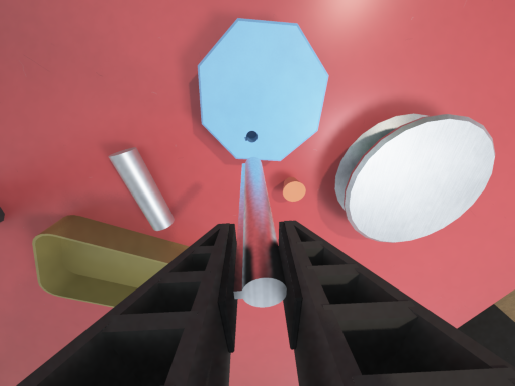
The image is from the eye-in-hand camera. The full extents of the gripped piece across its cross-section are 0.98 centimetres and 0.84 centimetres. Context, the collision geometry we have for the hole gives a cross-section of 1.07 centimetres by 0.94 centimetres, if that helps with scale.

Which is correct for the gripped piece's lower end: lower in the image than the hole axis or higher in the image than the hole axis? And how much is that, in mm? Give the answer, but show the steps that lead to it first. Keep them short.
Tip at (253, 165), hole at (251, 136)
Gap along the axis ≈ 67.6 mm
Pushed straight in, it lands at (252, 135)
Its miss has a component of 0.9 px toward the top of the picture
Scale that way ≈ 1.27 px/mm
Offset = 0.9 / 1.27 = 0.7 mm
Answer: Higher, 0.7 mm

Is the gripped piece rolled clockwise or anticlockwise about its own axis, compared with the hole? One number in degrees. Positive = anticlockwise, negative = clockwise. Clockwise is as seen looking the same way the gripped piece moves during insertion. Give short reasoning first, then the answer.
Across its tip, its midline runs from (243, 165) to (263, 164)
Matched to the hole, that would run from (244, 168) to (262, 161)
So it's rolled about 17° clockwise
Answer: -17

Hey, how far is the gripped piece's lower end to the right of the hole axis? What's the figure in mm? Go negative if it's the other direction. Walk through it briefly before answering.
Tip at (253, 165), hole at (251, 136)
Gap along the axis ≈ 67.6 mm
Pushed straight in, it lands at (252, 135)
Its miss has a component of 0.6 px to the right
Scale that way ≈ 1.24 px/mm
Offset = 0.6 / 1.24 = 0.5 mm
Answer: 0.5

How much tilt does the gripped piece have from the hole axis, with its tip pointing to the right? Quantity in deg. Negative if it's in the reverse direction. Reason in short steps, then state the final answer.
Tip at (253, 165)
50 mm back along its center line: (258, 228)
If it were straight, that would be at (255, 229)
The difference has a component of 3.6 px to the right
At about 3.7 px/mm, that's 3.6 / 3.7 = 1.0 mm
Its tail end leans asin(1.0 / 50) = 1° that way, so its tip points to the left
Answer: -1

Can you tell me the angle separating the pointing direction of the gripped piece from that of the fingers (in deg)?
1°

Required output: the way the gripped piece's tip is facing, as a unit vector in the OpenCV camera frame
[-0.05, -0.47, 0.88]
